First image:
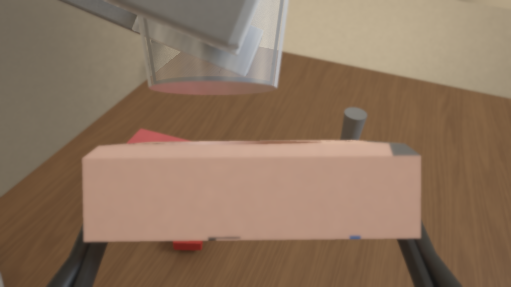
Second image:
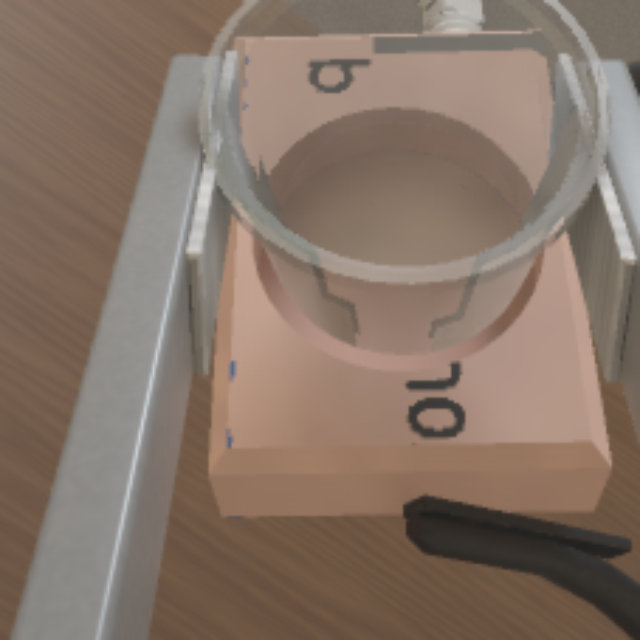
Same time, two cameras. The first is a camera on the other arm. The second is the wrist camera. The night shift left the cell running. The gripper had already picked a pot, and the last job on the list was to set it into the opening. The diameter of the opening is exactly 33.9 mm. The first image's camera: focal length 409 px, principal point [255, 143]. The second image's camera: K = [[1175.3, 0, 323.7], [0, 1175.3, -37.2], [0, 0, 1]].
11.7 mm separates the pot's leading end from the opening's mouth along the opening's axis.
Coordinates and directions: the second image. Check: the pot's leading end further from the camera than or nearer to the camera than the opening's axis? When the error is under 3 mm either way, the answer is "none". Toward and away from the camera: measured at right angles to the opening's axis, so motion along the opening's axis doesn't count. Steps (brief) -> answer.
The second image: leading end at [399, 228], opening at [397, 228]
The first image: leading end at [213, 89], opening at [243, 142]
Let g be the gap along the axis, d the offset away from the second image's camera, and s the offset to the right in the second image
s ≈ 0.2 mm
In the second image it looks 0.0 mm out along the axis: 0.48 g + 0.88 d = 0.0
In the first image it looks 11.7 mm out along the axis: 1.0 g - 0.02 s = 11.7
Solving: g = 11.7 mm, d = -6.4 mm
Final answer: nearer

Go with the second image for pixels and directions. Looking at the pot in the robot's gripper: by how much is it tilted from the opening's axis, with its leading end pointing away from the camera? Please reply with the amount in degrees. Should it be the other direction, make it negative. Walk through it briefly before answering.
If it were straight, the pot would be seen about 29° from end-on
It's seen about 29° from end-on
Its back end leans 29 - 29 = 0°
Final answer: 0

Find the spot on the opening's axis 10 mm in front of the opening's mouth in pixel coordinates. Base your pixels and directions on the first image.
[243, 96]

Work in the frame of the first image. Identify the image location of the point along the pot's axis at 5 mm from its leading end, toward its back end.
[213, 66]

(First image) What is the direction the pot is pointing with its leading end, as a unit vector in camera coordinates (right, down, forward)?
[0.01, 1.00, 0.02]

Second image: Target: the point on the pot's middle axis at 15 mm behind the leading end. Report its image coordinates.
[401, 151]

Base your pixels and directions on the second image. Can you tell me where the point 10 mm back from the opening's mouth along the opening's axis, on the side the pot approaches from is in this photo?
[398, 183]

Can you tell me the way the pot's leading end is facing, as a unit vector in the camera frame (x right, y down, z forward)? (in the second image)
[0.04, 0.66, 0.75]

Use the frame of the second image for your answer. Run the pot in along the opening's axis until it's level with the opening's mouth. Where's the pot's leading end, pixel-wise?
[398, 279]

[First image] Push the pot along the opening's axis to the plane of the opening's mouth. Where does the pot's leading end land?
[214, 142]

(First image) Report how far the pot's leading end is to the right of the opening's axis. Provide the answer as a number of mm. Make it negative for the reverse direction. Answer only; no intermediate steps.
-6.4
